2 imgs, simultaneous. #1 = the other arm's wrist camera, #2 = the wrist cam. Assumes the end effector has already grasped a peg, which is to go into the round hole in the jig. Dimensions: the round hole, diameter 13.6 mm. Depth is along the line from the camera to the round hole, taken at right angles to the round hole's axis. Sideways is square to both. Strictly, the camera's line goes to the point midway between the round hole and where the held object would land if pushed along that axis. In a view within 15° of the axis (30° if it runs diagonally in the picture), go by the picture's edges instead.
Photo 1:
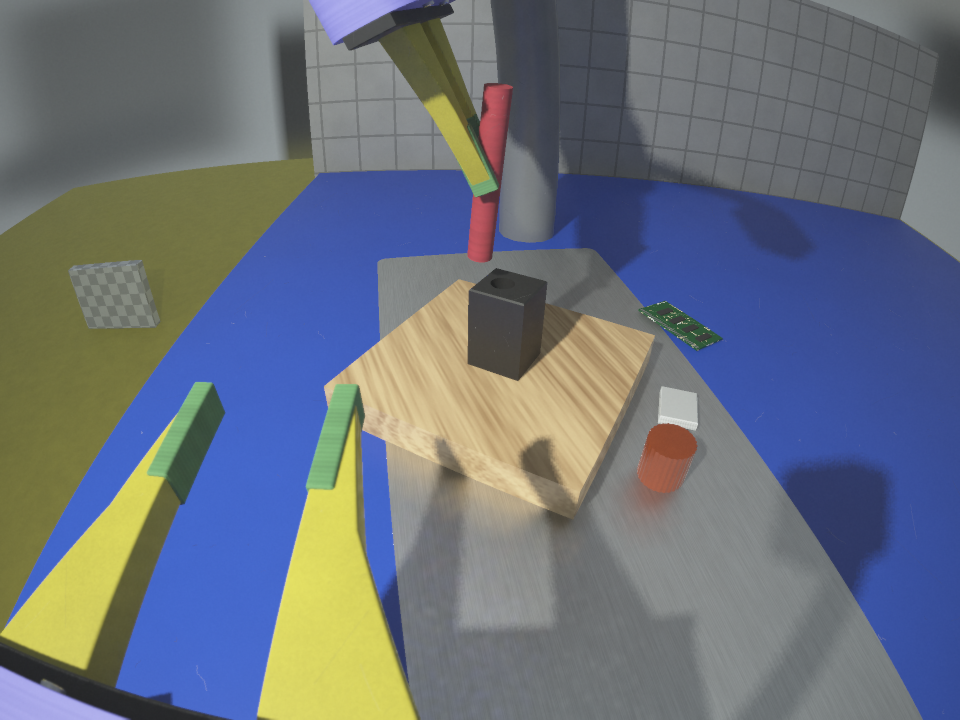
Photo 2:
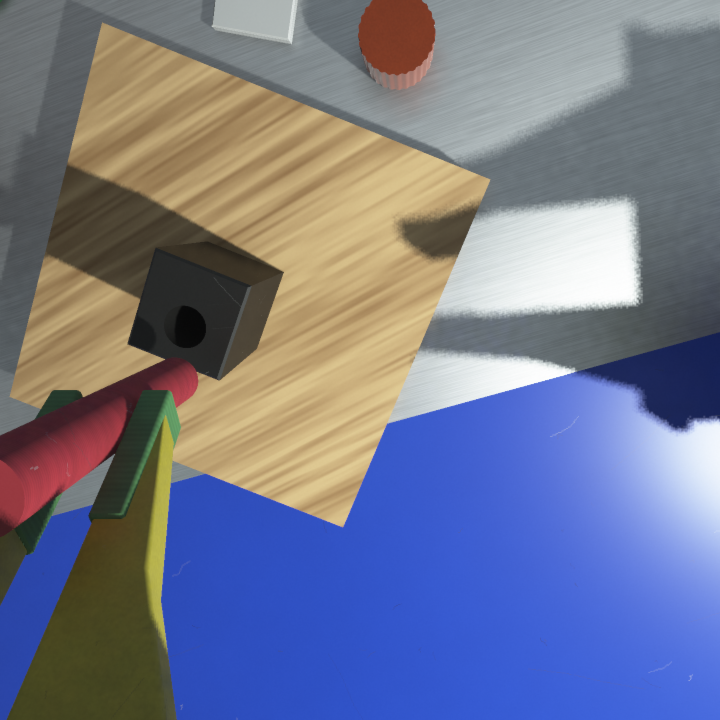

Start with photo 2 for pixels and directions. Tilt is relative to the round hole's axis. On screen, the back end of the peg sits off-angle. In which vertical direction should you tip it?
Down

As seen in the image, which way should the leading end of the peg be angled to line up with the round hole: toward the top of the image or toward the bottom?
top

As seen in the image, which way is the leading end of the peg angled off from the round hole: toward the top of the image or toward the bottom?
bottom

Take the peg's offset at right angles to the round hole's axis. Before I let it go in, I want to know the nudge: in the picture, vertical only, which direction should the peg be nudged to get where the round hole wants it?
Up

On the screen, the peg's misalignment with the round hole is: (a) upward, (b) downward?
(b) downward

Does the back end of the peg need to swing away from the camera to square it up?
Yes

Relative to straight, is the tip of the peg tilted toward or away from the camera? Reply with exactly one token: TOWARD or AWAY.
AWAY
